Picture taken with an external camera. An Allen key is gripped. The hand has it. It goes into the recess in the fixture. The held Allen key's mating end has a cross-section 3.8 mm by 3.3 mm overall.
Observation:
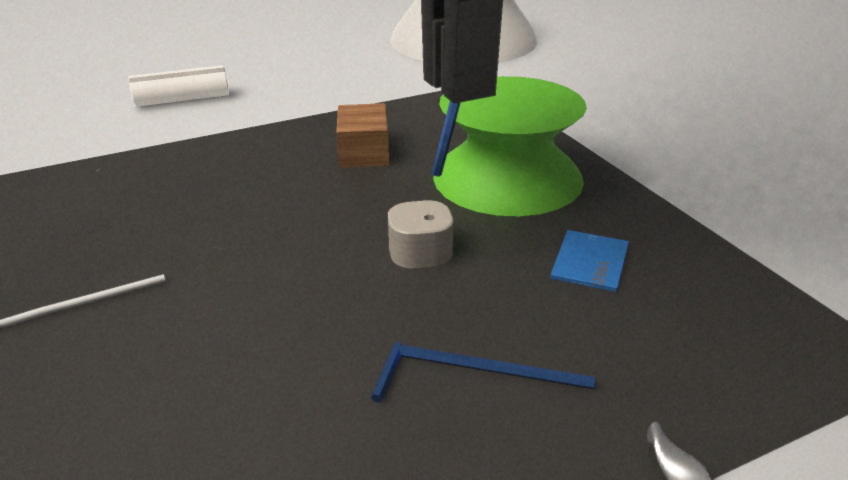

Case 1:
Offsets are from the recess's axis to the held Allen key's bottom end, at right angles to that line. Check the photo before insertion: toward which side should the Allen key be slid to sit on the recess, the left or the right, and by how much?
The left, 2.7 mm
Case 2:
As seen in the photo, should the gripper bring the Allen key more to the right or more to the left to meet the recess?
It should bring it more to the left.
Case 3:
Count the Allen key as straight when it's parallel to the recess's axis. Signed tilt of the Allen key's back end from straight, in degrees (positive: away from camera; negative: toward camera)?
+2°
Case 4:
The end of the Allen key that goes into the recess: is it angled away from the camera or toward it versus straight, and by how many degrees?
Toward the camera, 2°
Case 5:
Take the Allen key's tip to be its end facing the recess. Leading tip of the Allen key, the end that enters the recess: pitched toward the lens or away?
Toward the lens
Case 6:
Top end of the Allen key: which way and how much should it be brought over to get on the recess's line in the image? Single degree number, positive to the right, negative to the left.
-13°
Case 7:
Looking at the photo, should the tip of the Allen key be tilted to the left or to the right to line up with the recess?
To the right.
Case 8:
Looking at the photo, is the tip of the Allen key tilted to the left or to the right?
To the left.
